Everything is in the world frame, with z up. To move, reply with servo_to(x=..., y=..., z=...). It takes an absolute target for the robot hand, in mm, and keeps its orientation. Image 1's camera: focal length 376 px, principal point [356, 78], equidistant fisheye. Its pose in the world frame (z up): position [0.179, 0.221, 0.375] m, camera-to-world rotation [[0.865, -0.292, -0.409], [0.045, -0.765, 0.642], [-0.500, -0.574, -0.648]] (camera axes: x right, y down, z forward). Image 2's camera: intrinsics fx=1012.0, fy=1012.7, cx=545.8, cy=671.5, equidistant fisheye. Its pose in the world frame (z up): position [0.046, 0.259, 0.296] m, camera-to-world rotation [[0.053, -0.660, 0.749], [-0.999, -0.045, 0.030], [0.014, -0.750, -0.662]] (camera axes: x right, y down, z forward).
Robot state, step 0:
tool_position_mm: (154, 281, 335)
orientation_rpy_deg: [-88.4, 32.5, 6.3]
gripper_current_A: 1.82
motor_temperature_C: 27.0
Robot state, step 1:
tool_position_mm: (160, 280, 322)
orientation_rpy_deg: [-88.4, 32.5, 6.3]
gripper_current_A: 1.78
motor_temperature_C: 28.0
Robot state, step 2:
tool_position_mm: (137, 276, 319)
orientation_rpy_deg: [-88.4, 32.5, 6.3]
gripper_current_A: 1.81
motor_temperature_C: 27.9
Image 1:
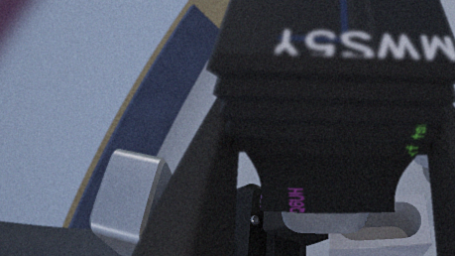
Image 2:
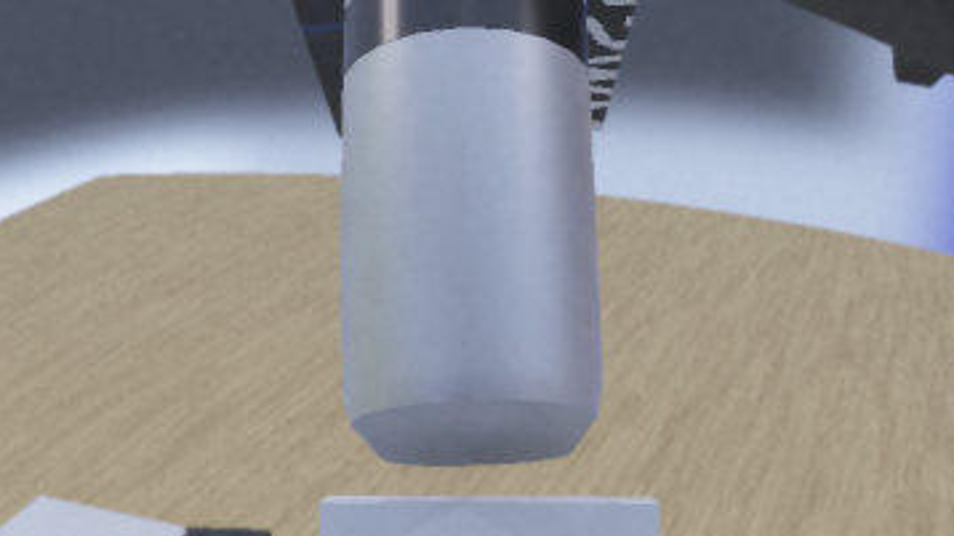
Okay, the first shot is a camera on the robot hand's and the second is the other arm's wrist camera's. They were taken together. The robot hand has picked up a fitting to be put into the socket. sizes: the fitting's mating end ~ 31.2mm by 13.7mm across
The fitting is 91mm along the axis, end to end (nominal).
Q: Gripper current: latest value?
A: 1.81 A
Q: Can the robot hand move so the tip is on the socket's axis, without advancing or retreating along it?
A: servo_to(x=154, y=277, z=308)
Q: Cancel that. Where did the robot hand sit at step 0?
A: (154, 281, 335)
